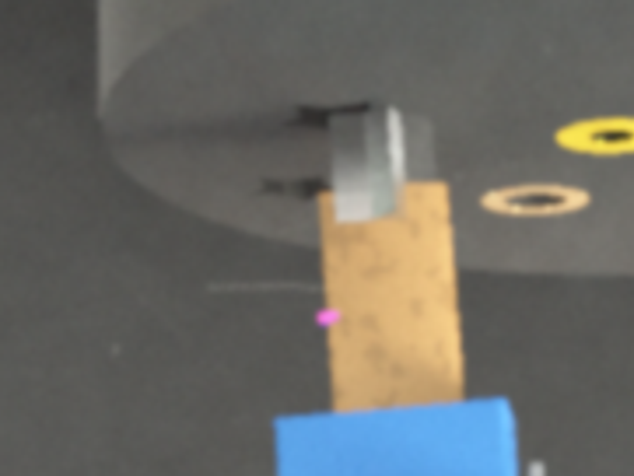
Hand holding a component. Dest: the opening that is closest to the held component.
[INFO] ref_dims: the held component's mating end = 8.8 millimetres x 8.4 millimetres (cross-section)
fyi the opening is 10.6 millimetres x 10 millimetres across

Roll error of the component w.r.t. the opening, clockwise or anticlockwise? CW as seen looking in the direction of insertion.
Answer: Anticlockwise
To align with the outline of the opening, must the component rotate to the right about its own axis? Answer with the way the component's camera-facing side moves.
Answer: Yes
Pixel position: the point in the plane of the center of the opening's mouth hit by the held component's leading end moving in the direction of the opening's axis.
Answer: [377, 115]
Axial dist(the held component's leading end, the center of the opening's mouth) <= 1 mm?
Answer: Yes
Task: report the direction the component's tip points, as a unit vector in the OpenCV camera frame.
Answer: [-0.09, -0.99, 0.10]
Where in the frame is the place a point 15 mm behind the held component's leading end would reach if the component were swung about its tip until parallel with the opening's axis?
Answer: [380, 293]
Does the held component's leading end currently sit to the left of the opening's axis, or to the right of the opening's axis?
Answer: Right
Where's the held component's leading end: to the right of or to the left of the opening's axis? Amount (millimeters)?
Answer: 3.4 mm right
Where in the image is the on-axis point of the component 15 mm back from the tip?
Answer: [390, 292]
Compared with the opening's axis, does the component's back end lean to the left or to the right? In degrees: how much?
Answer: 3° right
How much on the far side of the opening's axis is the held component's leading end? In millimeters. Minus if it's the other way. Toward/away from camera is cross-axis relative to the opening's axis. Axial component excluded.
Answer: -1.0
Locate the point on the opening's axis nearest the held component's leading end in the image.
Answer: [337, 123]
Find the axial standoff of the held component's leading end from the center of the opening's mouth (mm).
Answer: 0.4
